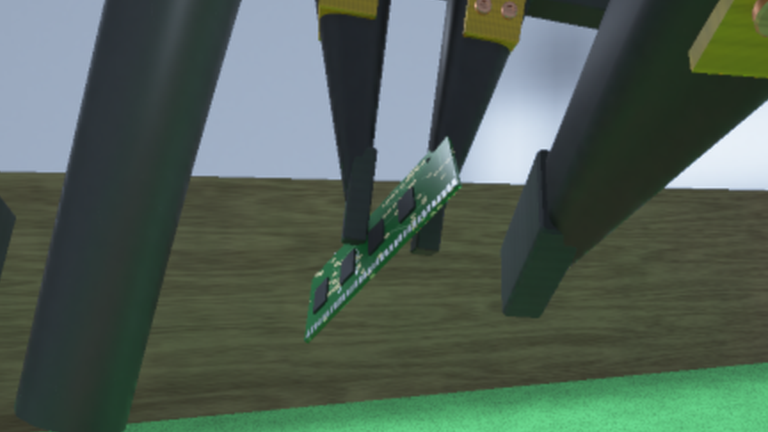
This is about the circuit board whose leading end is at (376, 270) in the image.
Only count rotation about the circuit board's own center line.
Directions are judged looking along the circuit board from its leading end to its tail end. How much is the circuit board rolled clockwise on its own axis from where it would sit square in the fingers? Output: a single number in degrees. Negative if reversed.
+32

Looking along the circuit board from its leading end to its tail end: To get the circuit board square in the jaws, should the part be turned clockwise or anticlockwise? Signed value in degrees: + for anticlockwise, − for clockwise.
+32

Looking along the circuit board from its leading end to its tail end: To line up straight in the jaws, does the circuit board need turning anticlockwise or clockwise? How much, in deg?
Anticlockwise, 32 degrees
